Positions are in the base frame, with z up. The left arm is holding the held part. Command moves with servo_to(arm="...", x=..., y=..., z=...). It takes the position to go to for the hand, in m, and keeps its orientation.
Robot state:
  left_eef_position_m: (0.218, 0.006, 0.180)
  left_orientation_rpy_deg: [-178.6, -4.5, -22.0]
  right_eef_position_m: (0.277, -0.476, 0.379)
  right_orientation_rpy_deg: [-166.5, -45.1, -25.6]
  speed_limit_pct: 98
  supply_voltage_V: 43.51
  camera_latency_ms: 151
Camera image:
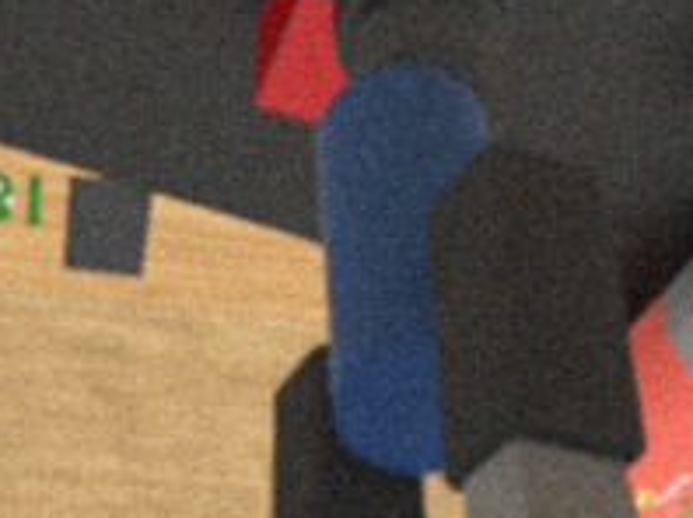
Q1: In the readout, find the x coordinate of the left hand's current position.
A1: 0.218

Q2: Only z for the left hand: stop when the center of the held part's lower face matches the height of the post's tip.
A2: servo_to(arm="left", x=0.218, y=0.006, z=0.177)
